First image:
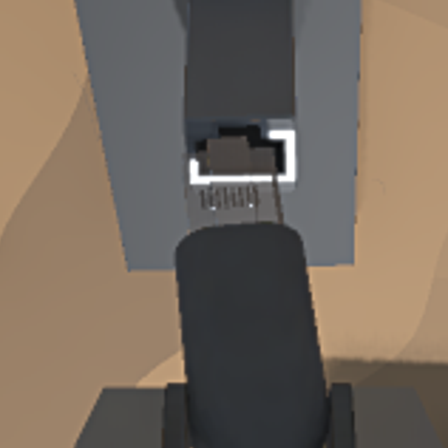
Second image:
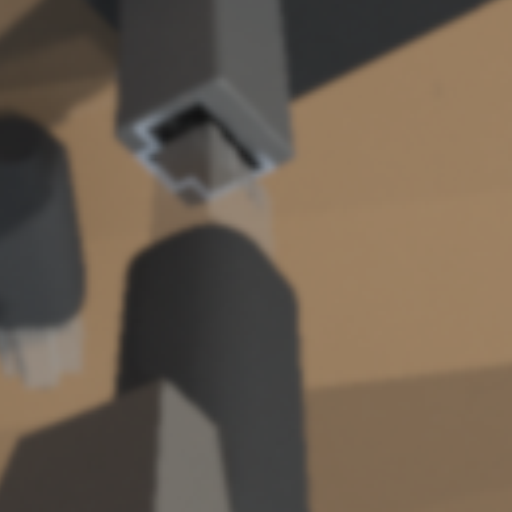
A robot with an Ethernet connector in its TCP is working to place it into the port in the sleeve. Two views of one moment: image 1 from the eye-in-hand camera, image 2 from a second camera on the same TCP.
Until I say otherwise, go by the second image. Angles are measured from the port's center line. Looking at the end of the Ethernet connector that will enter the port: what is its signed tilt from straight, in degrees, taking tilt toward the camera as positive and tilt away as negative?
-6°
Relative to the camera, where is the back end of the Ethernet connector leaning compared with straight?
Toward the camera
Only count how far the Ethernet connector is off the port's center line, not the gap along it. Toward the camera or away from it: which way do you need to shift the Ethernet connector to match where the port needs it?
Toward
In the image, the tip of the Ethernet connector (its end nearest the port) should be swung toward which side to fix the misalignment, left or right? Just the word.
left
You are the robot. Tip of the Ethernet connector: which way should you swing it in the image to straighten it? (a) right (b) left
b
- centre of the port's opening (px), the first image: (241, 157)
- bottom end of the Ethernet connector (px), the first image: (227, 167)
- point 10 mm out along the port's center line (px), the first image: (240, 215)
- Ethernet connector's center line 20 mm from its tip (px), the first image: (242, 288)
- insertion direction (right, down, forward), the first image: [0.00, -0.83, 0.55]
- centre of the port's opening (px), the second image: (205, 147)
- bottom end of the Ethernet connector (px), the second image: (214, 171)
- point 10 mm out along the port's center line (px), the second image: (207, 226)
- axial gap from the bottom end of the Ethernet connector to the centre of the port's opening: 1.8 mm
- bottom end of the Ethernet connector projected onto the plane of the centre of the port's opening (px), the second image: (213, 158)
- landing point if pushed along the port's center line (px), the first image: (227, 157)
